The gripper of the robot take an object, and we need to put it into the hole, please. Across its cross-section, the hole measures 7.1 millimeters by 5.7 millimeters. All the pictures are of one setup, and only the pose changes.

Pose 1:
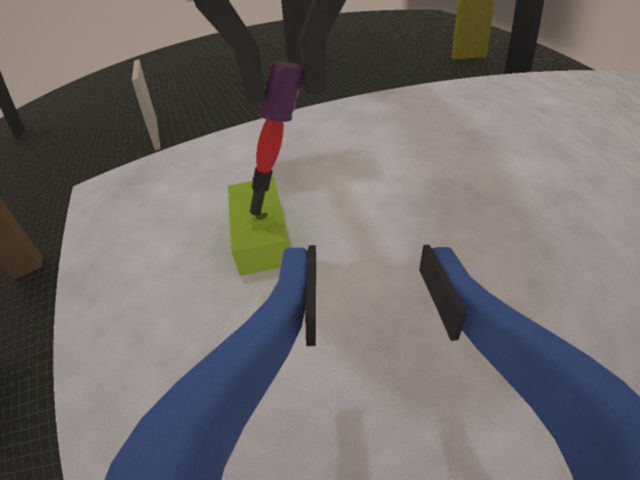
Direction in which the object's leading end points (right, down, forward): [-0.27, 0.71, 0.65]
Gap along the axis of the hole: 3.7 mm

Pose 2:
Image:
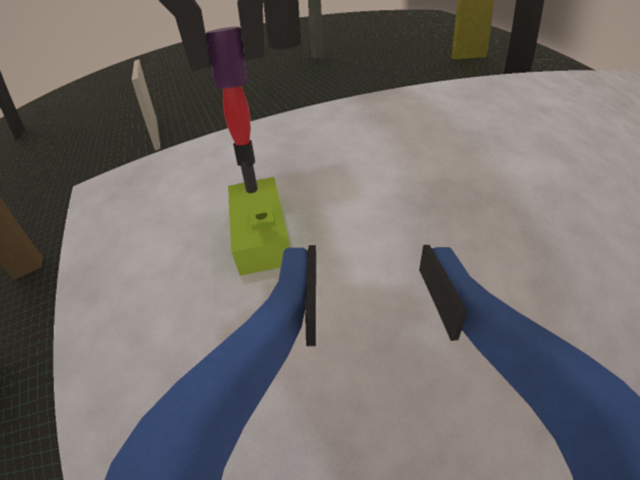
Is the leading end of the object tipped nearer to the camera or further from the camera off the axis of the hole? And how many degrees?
3.0° nearer
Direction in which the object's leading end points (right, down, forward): [0.05, 0.73, 0.69]
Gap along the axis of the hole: 19.8 mm

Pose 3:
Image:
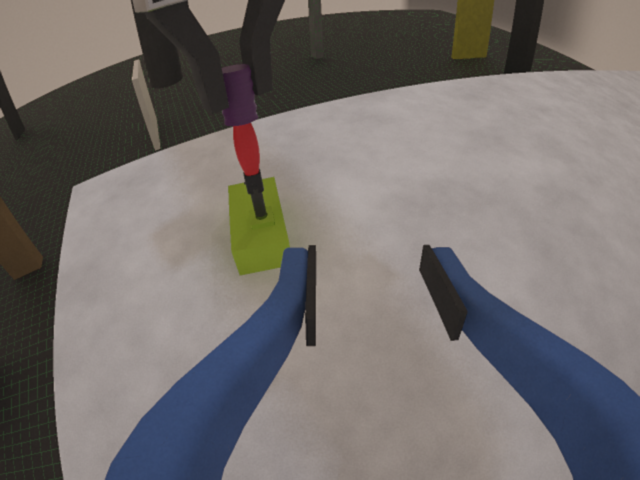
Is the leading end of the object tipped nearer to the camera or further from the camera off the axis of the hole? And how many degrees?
0.2° nearer
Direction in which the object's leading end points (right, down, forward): [0.05, 0.69, 0.72]
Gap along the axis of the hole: 1.6 mm
